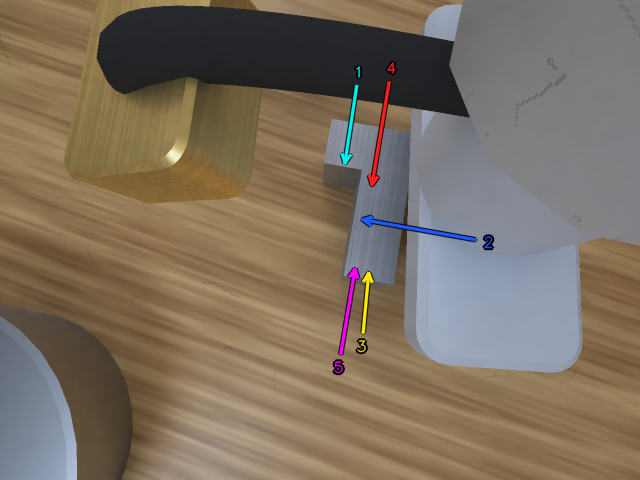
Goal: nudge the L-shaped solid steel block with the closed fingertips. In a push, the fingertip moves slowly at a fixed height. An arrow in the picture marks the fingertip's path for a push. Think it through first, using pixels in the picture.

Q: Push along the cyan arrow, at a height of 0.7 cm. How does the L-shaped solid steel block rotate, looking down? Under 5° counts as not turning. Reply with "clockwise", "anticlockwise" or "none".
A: Center of mass: (369, 200)
Path: (356, 86) to (345, 162)
Looking along the push, its line passes 1.5 cm right of the center of mass.
Pushing on the right turns it counterclockwise.
Answer: anticlockwise
